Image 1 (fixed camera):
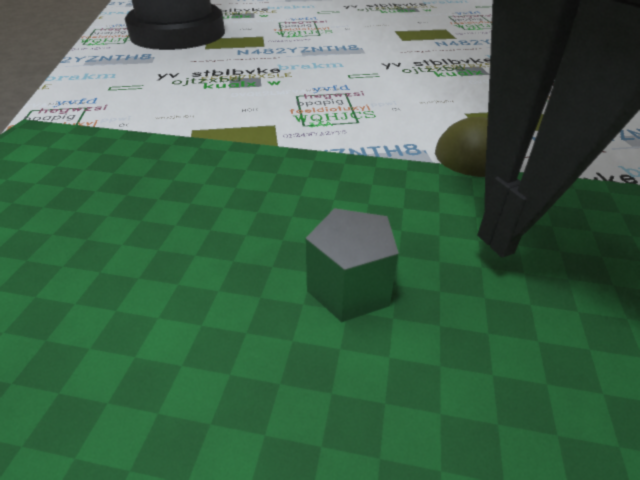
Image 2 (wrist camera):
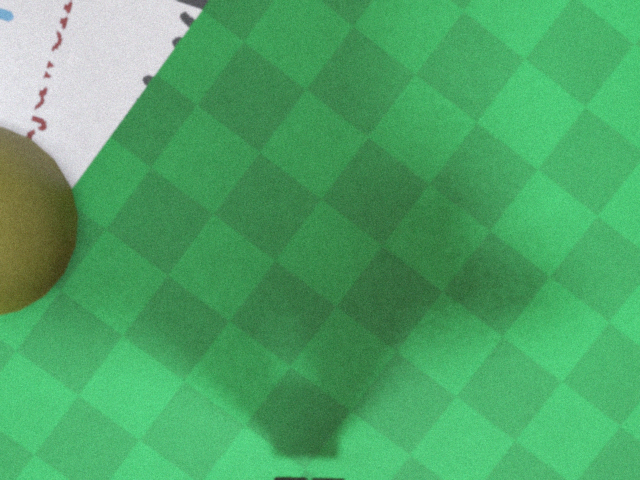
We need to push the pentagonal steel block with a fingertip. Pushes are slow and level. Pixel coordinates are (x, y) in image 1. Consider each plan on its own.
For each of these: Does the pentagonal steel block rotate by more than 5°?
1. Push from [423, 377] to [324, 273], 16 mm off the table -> Yes
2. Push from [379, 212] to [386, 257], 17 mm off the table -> Yes
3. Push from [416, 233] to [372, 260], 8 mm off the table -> No
